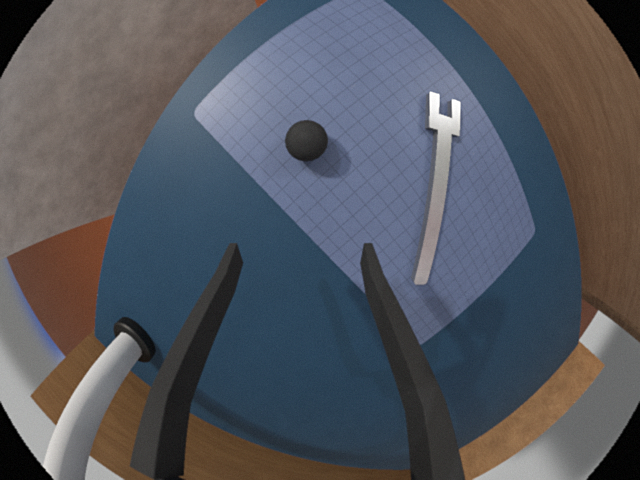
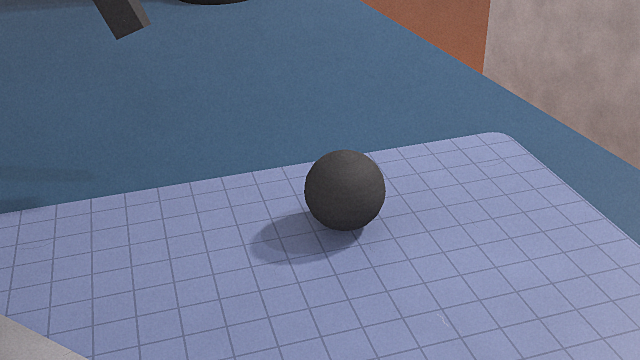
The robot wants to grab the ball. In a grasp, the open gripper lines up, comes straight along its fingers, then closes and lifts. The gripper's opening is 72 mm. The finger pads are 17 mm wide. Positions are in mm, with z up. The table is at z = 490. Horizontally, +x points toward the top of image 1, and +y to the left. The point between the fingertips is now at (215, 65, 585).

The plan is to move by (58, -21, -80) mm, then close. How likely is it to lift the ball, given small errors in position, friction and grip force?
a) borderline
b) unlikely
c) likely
b

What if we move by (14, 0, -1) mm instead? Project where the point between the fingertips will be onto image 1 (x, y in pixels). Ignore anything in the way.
(299, 230)

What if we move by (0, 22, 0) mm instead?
(262, 253)

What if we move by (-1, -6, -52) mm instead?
(311, 232)

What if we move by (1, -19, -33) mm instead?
(329, 235)
